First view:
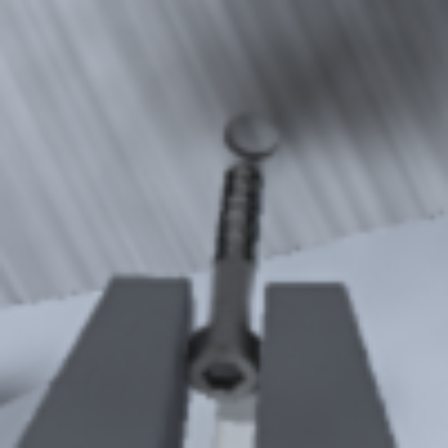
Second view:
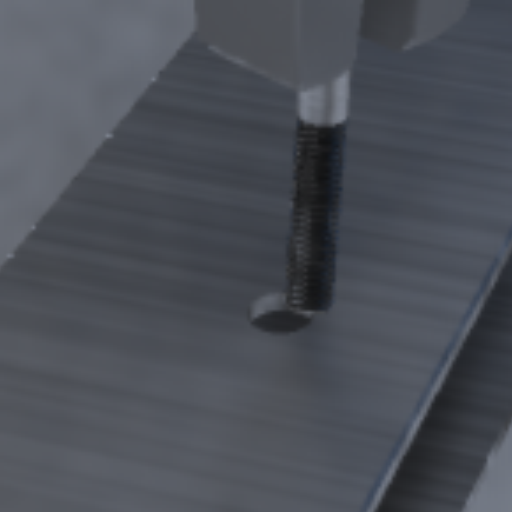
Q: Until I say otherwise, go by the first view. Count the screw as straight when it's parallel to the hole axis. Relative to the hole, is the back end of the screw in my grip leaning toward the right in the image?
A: Yes
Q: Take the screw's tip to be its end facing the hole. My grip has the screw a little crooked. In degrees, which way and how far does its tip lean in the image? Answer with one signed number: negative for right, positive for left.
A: 7°
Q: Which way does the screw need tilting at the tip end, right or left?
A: Right
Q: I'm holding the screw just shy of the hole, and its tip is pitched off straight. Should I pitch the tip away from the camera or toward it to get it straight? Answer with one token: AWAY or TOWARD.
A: TOWARD
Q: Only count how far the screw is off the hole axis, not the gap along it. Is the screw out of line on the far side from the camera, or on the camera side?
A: On the far side from the camera, 3.3 mm.
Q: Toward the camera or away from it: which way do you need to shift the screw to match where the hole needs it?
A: Toward
